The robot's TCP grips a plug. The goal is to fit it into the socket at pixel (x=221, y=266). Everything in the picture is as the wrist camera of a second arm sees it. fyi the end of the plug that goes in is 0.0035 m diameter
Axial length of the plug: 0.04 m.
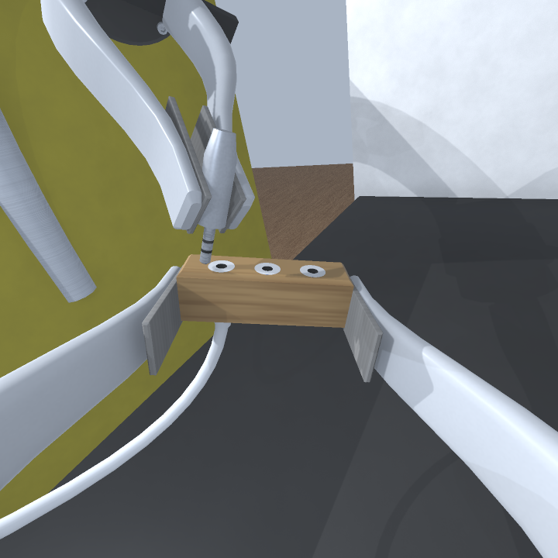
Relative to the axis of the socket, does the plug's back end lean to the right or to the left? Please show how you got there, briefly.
Tip at (204, 262)
30 mm back along its center line: (218, 170)
If it were straight, that would be at (199, 167)
The difference has a component of 19.3 px to the right
At about 3.61 px/mm, that's 19.3 / 3.61 = 5.3 mm
Its back end leans asin(5.3 / 30) = 10° that way, so its tip points to the left
So: right
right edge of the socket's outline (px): (227, 266)
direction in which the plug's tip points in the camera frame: [-0.25, 0.85, 0.47]
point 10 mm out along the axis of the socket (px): (220, 238)
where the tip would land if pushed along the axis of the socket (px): (205, 268)
